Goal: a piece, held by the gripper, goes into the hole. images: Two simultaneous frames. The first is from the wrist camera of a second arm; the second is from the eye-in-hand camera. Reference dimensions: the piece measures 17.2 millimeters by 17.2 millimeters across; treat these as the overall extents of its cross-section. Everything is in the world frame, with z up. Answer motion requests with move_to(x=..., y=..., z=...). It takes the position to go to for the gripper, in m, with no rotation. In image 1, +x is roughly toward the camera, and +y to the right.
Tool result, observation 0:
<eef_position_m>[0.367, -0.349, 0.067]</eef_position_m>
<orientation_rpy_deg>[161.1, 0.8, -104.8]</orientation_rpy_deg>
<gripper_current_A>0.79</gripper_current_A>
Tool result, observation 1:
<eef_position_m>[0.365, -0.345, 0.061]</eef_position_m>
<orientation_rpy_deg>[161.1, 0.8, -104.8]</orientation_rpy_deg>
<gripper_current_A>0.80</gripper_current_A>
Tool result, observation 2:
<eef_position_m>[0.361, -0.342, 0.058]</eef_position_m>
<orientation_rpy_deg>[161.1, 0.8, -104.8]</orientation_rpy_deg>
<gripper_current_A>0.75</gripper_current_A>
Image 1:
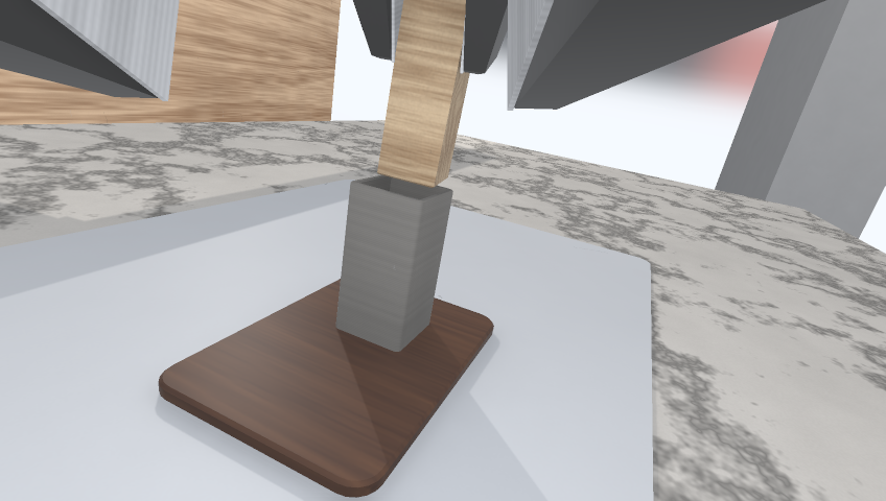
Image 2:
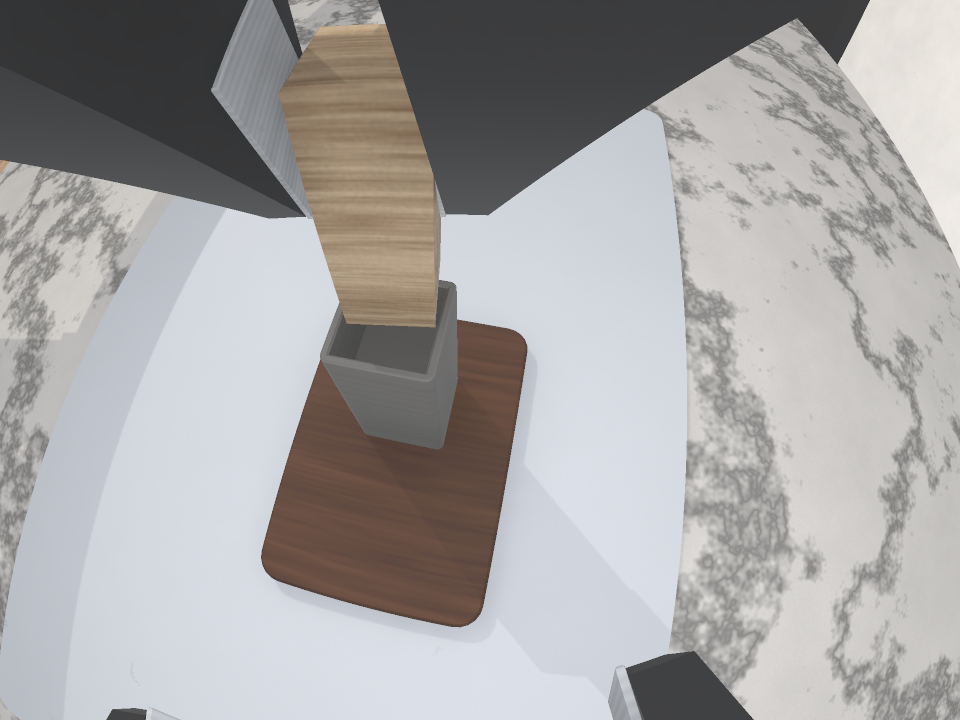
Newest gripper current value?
0.75 A

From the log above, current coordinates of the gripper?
[0.361, -0.342, 0.058]

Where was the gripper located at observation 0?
[0.367, -0.349, 0.067]

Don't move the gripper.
move_to(x=0.361, y=-0.342, z=0.058)
